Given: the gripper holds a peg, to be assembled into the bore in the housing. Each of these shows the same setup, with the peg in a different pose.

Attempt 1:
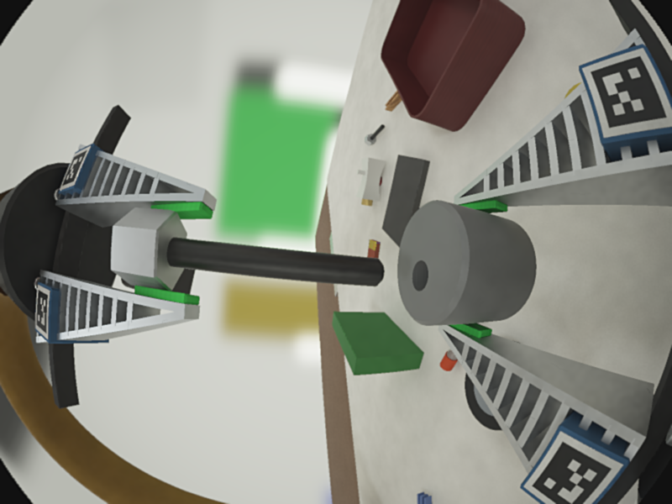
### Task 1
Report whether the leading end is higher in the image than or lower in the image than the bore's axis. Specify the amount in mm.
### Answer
0.0 mm
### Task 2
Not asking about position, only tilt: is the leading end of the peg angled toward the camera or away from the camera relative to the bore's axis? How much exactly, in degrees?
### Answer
0 degrees
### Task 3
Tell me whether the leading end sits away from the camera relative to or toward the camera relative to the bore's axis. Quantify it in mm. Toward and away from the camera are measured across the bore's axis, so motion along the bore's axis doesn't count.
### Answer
0.0 mm
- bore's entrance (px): (419, 275)
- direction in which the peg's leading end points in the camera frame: [0.97, 0.10, 0.20]

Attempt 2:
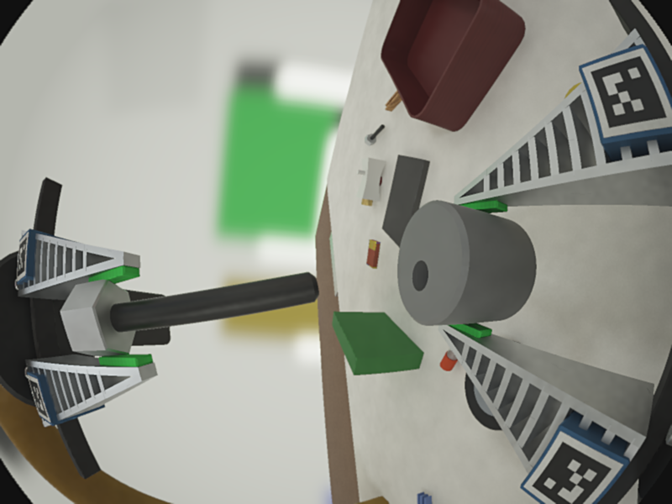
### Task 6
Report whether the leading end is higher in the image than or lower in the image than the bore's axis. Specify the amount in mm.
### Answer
4.3 mm lower
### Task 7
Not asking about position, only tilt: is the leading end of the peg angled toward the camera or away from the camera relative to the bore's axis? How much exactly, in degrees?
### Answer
2 degrees away
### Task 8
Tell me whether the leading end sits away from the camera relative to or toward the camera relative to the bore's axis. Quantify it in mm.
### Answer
1.4 mm toward
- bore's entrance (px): (419, 275)
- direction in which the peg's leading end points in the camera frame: [0.95, -0.16, 0.26]

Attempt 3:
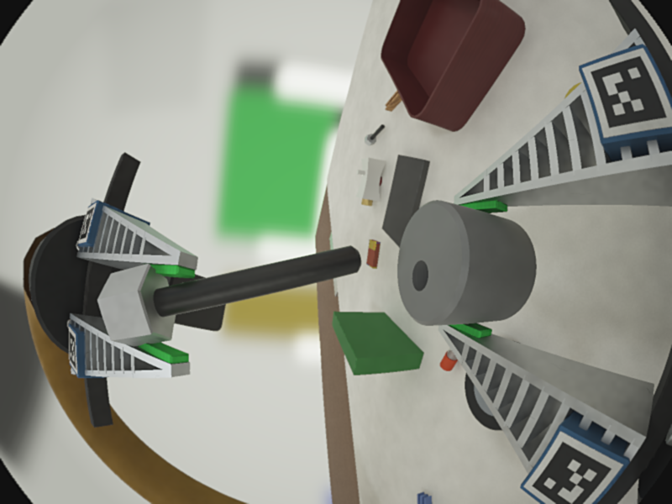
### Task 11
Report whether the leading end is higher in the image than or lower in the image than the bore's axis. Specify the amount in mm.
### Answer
3.2 mm higher
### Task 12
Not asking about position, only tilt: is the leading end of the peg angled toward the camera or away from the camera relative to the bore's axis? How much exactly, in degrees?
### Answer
4 degrees away
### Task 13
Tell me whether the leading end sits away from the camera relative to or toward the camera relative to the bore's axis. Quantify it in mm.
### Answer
2.7 mm away
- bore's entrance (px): (419, 275)
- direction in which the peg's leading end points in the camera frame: [0.94, -0.21, 0.26]

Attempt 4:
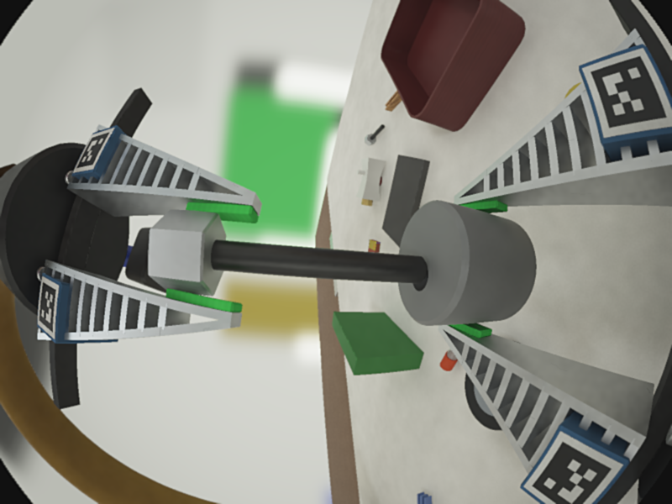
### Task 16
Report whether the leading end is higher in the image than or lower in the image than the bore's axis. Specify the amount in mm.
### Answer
1.6 mm higher
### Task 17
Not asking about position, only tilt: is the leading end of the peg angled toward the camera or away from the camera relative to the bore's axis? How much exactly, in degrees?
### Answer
2 degrees toward
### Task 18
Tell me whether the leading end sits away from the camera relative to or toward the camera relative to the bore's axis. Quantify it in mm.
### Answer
1.8 mm toward
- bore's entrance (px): (419, 275)
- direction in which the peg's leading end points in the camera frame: [0.98, 0.08, 0.17]

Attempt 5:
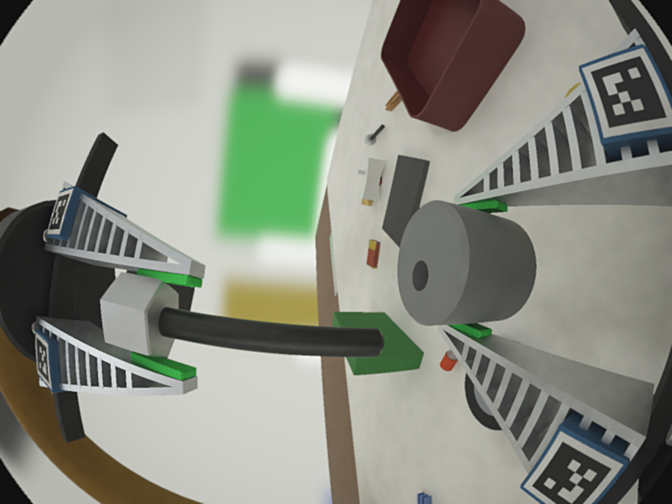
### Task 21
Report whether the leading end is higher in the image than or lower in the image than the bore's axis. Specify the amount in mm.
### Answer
17.4 mm lower
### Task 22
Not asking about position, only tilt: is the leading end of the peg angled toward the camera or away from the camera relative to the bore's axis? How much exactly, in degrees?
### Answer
0 degrees
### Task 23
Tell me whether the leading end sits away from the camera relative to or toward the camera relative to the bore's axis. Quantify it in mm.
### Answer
1.0 mm toward
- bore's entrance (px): (419, 275)
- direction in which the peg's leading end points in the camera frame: [0.97, 0.11, 0.20]

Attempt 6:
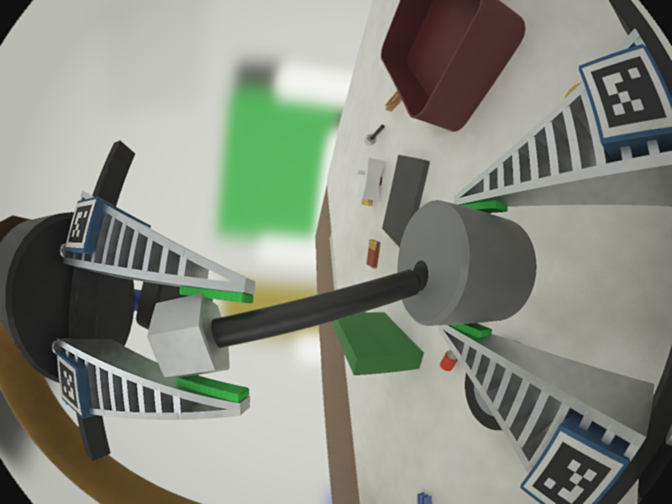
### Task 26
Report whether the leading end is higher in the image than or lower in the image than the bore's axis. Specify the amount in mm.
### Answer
1.5 mm lower
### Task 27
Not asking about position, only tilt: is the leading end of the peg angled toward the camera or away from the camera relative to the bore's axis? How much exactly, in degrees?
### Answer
1 degree away
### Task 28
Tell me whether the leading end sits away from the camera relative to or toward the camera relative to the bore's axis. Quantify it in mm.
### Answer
0.1 mm away
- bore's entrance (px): (419, 275)
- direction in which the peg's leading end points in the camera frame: [0.95, -0.22, 0.24]

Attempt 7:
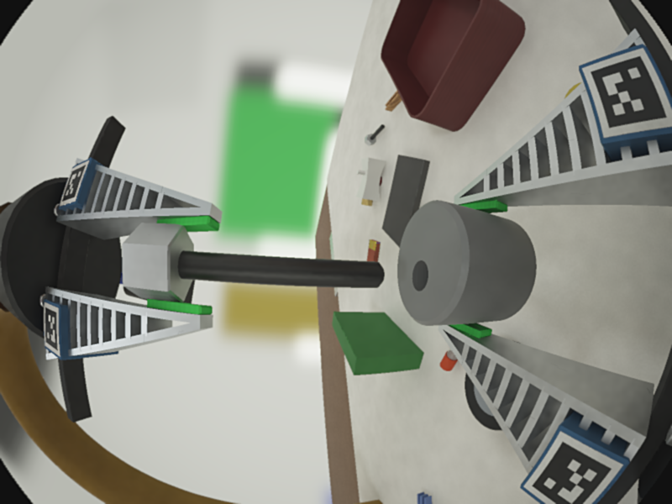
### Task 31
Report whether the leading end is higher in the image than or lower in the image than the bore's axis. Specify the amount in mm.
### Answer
0.6 mm lower
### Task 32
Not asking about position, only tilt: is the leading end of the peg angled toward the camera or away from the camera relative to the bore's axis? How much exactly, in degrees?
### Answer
2 degrees away
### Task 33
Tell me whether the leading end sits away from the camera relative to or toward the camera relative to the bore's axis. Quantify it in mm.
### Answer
4.2 mm away
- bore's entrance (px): (419, 275)
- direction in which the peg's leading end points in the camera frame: [0.97, 0.06, 0.23]

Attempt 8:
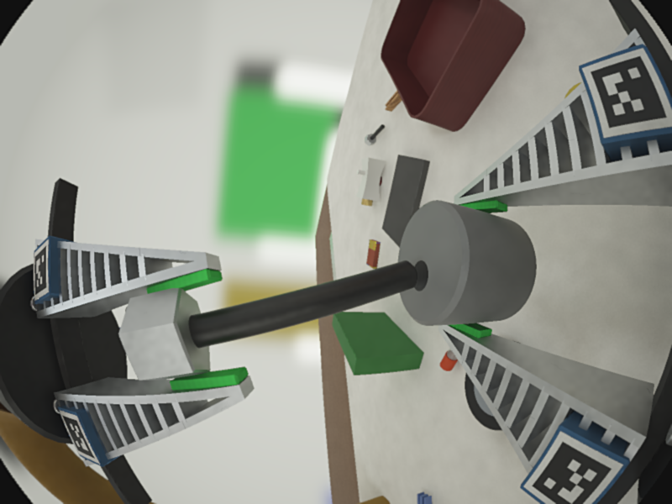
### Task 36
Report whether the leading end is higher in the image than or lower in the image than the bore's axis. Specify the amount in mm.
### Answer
0.5 mm higher
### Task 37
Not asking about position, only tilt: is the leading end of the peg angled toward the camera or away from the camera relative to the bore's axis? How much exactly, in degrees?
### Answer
5 degrees away
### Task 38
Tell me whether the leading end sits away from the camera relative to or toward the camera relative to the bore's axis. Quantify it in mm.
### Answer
3.6 mm toward
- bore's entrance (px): (419, 275)
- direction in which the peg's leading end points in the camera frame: [0.93, -0.22, 0.29]
